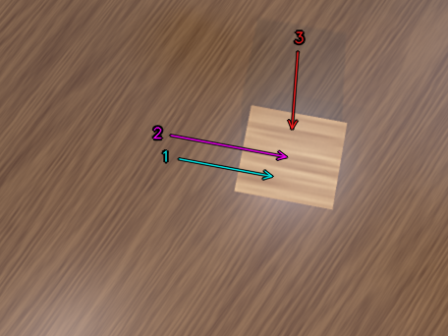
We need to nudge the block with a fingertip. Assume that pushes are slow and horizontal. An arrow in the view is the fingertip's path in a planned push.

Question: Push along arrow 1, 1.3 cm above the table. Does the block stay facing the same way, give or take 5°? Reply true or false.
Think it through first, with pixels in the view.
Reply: The push goes from [179, 158] to [271, 176].
In the view, it goes mostly right.
The center of mass is at [291, 157].
The push's line passes below the center of mass.
Pushing right, below the center of mass, turns it counterclockwise.
Answer: false
